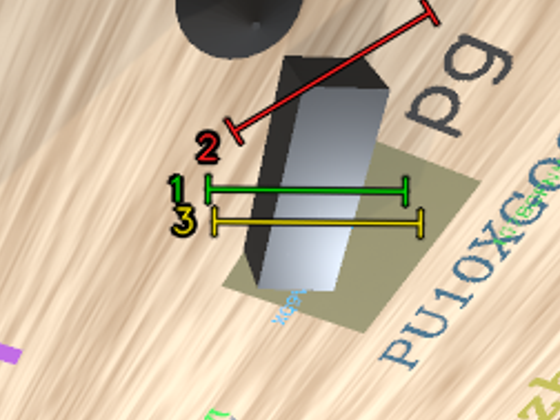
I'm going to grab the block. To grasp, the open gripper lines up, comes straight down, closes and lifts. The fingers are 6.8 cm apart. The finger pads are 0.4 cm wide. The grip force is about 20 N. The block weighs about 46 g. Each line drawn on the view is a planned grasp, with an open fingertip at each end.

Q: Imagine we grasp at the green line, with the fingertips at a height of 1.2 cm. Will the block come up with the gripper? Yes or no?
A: Yes
